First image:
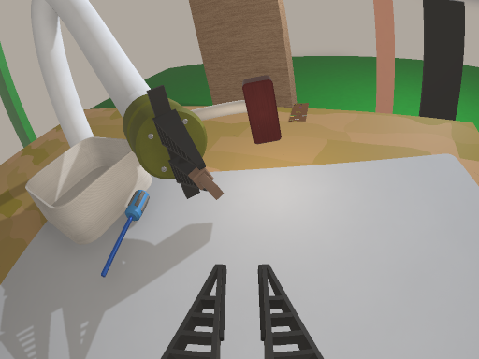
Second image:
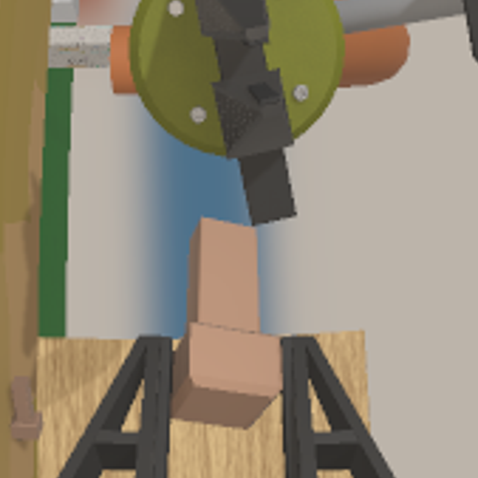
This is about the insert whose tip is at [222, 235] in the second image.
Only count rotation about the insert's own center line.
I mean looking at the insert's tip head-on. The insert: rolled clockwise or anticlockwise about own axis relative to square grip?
Anticlockwise
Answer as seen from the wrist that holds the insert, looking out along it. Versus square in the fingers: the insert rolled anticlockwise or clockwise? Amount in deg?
Clockwise, 18°
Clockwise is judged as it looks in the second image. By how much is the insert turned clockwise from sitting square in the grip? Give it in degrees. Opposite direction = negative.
18
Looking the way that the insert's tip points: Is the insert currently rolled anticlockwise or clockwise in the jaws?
Clockwise
